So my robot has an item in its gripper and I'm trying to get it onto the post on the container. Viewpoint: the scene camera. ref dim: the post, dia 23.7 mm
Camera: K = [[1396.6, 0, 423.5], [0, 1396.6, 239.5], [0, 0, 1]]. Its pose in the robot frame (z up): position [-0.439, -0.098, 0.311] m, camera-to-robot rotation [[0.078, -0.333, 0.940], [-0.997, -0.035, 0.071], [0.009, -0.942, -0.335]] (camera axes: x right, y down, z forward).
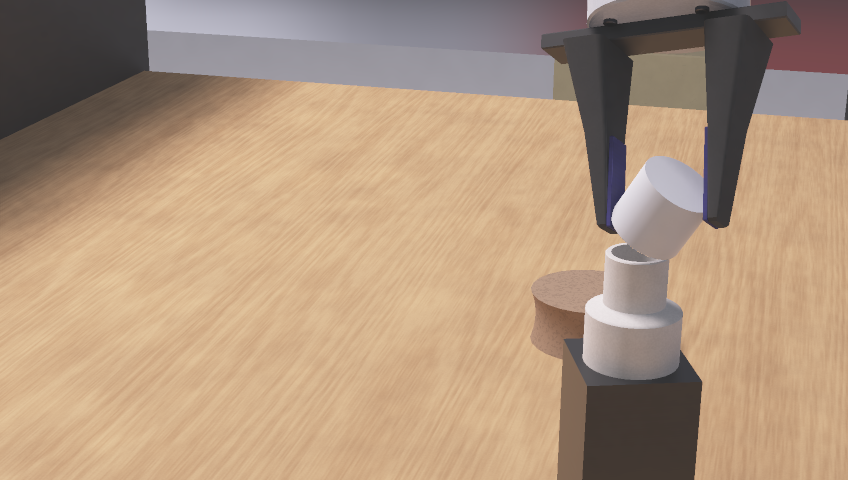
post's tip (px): (637, 252)
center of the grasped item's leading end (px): (644, 231)
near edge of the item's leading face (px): (638, 252)
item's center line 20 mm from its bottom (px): (674, 191)
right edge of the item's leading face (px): (678, 248)
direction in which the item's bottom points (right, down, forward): [-0.41, 0.68, 0.60]
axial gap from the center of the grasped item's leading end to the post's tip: 15 mm
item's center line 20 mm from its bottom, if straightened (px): (648, 177)
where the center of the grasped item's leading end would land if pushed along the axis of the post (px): (642, 271)

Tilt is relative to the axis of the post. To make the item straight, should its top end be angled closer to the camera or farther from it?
It should be angled farther from the camera.

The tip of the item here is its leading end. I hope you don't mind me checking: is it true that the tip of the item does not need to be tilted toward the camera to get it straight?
No

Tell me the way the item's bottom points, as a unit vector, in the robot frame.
[0.31, 0.43, -0.85]

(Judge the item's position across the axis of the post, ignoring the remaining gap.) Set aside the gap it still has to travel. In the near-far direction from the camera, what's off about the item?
It's too near the camera.

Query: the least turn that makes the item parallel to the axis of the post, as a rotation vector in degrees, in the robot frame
[-26, 18, 0]

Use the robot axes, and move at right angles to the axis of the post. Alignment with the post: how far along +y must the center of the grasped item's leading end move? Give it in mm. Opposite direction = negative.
0

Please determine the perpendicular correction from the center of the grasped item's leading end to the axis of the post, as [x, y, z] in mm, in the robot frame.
[19.5, 0.4, 0.0]

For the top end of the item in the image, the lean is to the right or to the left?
right

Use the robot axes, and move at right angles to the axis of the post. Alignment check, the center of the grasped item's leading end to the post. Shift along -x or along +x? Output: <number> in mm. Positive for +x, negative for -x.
20
